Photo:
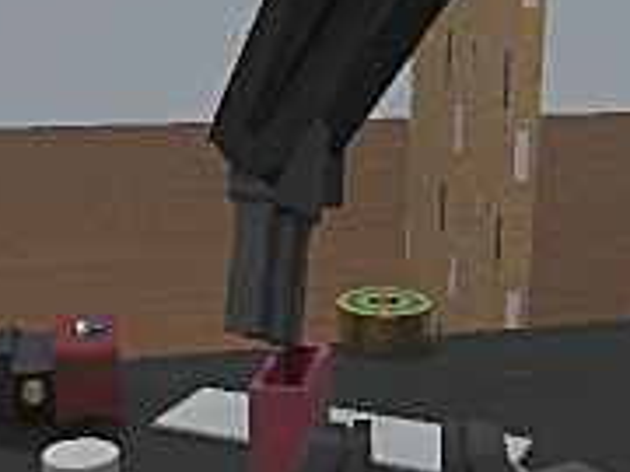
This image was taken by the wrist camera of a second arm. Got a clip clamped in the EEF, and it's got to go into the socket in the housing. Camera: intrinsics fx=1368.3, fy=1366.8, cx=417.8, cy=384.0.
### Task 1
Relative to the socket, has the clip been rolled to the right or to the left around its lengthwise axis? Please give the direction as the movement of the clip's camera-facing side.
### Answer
Left

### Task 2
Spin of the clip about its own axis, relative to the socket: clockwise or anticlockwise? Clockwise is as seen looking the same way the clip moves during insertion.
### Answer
Clockwise

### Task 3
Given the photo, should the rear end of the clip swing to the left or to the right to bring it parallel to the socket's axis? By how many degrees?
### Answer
Left, 5 degrees

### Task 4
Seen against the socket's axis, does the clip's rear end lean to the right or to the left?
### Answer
Right

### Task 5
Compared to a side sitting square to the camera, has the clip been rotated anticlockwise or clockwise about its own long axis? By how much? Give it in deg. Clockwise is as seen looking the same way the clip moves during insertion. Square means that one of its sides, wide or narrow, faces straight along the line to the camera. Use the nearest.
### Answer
Clockwise, 25 degrees

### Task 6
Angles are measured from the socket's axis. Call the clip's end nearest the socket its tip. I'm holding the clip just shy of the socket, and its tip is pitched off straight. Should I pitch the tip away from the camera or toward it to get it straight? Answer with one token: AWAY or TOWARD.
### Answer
AWAY

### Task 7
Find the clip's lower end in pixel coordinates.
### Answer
x=263, y=339

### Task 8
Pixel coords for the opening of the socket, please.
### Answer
x=292, y=364

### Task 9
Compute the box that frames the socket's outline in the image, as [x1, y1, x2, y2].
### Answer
[261, 344, 320, 386]

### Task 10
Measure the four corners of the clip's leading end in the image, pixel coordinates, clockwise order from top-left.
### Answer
x=223, y=331, x=256, y=332, x=301, y=346, x=270, y=345

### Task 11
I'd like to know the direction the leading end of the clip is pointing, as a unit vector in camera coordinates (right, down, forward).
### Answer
[-0.08, 0.99, -0.08]

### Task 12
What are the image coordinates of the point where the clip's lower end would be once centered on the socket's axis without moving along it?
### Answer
x=292, y=339

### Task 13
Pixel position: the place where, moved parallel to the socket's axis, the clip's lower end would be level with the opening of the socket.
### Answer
x=264, y=364
